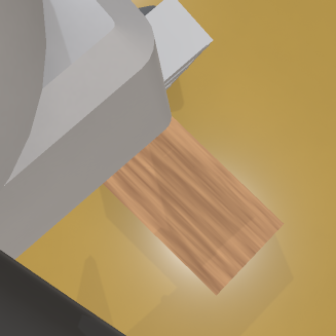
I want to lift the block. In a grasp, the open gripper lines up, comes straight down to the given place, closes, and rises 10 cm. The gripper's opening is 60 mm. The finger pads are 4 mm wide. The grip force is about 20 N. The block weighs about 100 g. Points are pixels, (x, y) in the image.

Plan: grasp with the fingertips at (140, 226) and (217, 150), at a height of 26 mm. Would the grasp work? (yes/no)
yes
